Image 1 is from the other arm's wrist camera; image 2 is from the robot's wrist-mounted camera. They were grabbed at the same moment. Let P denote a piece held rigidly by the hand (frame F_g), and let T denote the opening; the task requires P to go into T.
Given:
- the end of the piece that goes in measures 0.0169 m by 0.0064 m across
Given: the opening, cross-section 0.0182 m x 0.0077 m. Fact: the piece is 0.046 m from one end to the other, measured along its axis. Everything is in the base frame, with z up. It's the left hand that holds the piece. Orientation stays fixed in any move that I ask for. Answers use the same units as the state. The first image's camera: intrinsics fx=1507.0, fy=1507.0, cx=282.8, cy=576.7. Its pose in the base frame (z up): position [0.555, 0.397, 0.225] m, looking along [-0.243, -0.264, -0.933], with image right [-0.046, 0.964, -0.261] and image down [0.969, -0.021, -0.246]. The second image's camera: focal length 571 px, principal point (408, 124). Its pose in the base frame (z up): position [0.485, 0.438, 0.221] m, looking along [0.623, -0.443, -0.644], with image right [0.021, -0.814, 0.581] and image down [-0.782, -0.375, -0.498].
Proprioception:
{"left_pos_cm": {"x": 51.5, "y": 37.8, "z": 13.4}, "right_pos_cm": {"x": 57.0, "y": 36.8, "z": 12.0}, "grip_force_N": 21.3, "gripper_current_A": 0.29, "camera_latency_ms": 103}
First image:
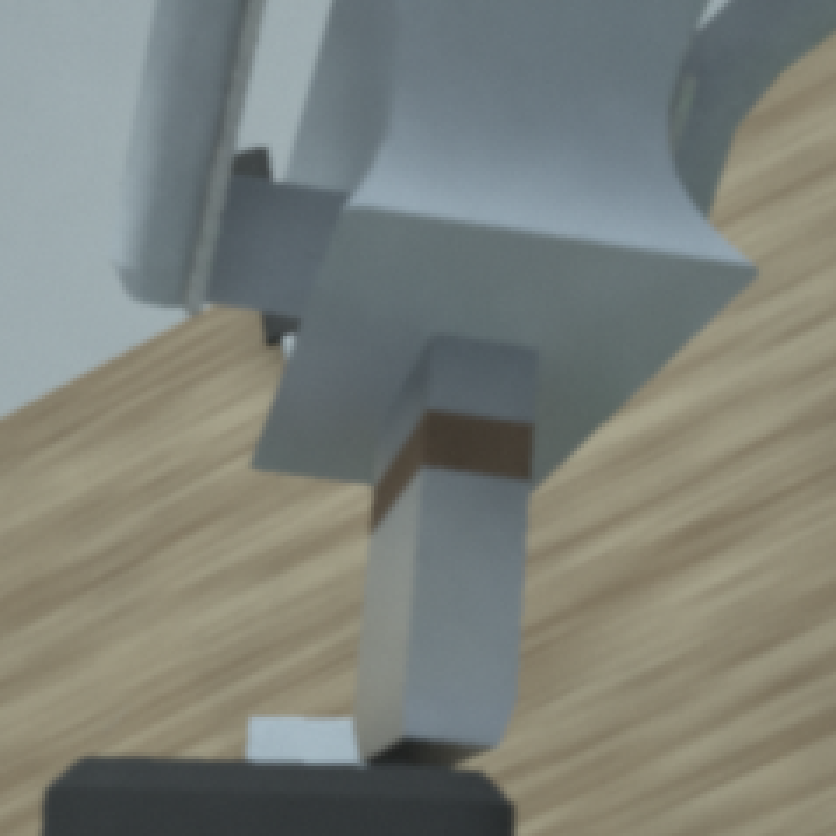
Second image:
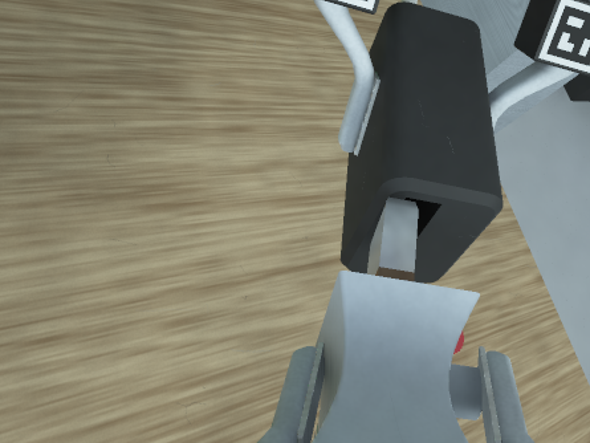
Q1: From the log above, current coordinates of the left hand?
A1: {"x": 51.5, "y": 37.8, "z": 13.4}
